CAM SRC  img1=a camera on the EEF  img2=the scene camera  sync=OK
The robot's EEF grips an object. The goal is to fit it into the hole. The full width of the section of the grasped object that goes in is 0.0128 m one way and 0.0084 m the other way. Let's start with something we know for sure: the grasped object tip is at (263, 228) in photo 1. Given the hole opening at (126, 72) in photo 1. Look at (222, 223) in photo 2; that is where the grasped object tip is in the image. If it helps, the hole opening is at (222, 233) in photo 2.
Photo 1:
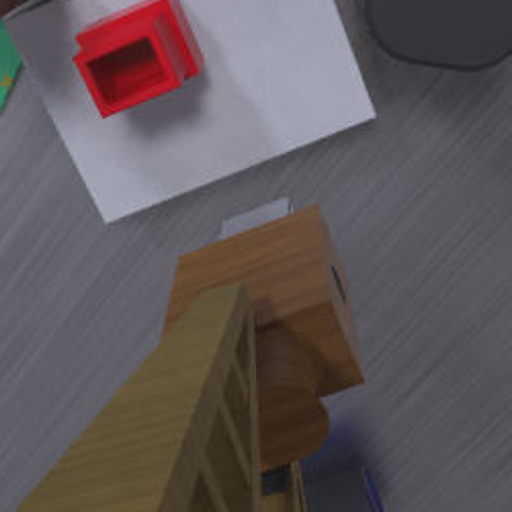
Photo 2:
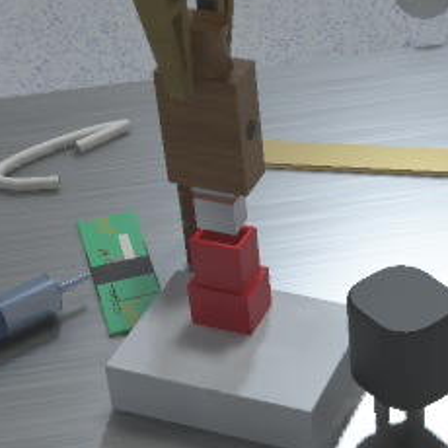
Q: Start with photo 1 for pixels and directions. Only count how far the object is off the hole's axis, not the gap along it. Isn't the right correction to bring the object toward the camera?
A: Yes

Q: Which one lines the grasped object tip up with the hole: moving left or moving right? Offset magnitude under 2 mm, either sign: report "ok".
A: Left

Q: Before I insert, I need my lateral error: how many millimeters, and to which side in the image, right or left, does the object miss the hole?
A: 33.0 mm, right

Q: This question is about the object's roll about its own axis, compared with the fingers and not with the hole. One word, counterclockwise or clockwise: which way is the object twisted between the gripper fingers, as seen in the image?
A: counterclockwise

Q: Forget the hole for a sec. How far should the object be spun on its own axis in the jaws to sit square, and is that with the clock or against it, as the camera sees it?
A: 6 degrees with the clock

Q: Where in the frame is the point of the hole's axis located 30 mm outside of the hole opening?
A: (103, 108)

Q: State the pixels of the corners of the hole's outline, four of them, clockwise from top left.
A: (85, 63), (147, 37), (167, 81), (106, 106)

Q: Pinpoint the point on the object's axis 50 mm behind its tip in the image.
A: (260, 357)

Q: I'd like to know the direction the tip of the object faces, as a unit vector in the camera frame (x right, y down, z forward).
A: [0.00, -0.43, 0.90]

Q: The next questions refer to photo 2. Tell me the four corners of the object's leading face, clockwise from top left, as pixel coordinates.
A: (209, 212), (246, 219), (235, 235), (198, 227)

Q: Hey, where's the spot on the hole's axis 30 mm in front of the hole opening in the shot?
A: (214, 157)

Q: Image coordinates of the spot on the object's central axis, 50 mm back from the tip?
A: (205, 79)

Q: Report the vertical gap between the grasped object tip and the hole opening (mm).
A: 29.5 mm

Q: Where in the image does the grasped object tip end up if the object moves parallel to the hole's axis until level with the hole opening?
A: (231, 300)

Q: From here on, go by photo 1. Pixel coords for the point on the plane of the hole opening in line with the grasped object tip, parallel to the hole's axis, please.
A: (264, 179)

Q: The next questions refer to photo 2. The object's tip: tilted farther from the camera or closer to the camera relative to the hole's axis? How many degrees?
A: 0°
